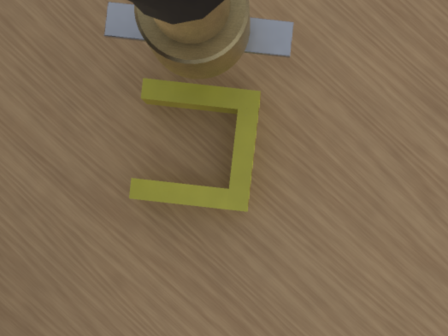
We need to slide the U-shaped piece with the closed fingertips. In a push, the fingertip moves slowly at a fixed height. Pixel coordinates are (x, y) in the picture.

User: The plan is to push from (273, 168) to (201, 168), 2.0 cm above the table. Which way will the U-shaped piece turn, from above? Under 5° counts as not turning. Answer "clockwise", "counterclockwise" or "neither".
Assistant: clockwise
